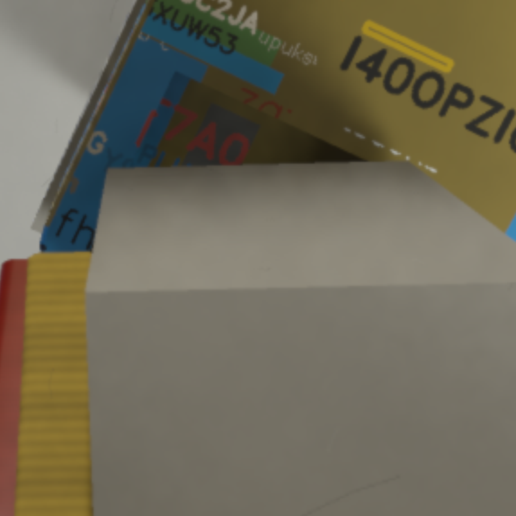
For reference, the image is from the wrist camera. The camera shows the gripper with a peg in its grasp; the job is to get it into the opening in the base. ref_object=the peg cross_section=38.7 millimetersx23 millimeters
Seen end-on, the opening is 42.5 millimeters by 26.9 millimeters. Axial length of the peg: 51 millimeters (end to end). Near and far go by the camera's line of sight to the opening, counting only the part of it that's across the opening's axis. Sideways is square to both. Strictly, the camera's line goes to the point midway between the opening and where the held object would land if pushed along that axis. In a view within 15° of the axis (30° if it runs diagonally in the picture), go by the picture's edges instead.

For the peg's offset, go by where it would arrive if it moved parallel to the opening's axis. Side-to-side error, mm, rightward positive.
-3.3 mm

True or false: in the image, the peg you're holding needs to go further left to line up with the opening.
False

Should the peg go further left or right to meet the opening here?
right

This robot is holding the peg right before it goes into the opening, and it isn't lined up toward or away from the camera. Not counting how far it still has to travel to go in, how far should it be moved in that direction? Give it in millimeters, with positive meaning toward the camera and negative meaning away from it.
+1.0 mm

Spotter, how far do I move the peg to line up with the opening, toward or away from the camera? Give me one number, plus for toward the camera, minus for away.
+1.0 mm

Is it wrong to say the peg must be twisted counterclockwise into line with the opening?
Yes

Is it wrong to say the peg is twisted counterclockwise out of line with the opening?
No
